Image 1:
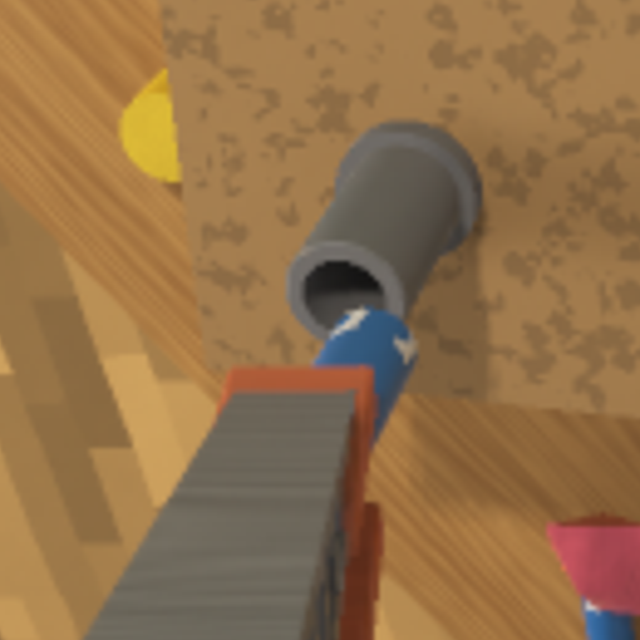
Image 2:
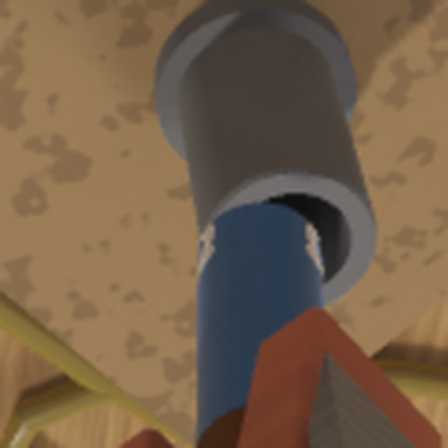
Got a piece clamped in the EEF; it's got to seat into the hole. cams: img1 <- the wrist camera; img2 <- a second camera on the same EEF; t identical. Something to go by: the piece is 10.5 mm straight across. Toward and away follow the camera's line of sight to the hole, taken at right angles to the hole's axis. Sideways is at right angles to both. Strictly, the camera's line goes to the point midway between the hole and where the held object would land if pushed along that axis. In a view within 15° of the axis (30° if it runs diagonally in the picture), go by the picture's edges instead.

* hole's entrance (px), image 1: [344, 298]
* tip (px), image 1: [375, 346]
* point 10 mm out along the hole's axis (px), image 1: [319, 341]
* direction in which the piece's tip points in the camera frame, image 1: [0.19, -0.38, 0.91]
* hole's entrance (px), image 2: [291, 244]
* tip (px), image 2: [259, 250]
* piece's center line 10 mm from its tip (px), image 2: [261, 320]
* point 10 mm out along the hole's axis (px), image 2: [305, 307]
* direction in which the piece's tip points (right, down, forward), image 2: [-0.11, -0.51, 0.85]
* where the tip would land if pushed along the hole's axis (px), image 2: [248, 197]
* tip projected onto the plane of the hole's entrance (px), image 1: [395, 308]
